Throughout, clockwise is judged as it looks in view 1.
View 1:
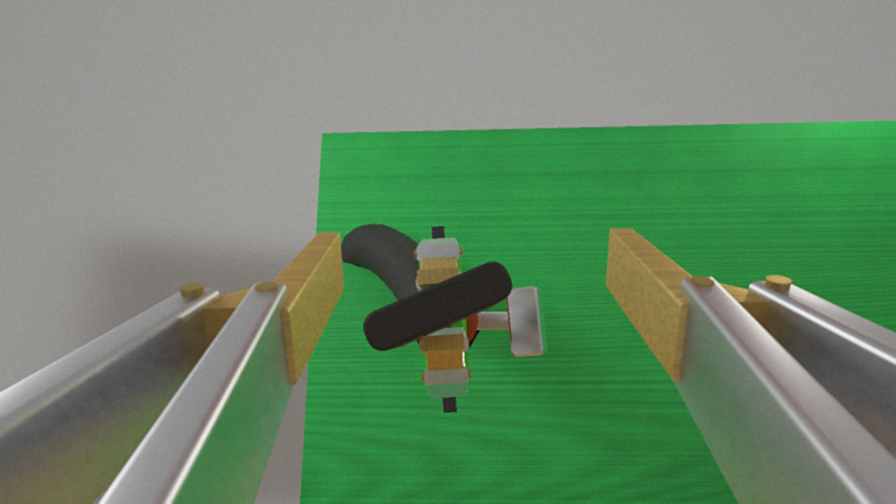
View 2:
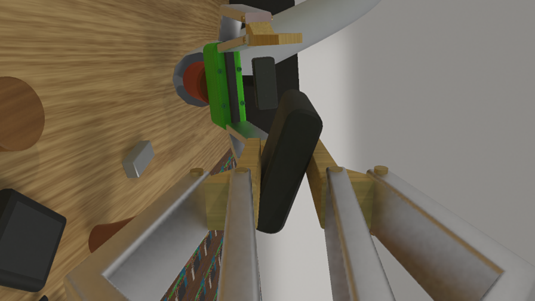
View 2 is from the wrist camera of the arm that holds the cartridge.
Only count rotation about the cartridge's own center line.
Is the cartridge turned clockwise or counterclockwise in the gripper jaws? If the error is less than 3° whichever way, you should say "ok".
counterclockwise
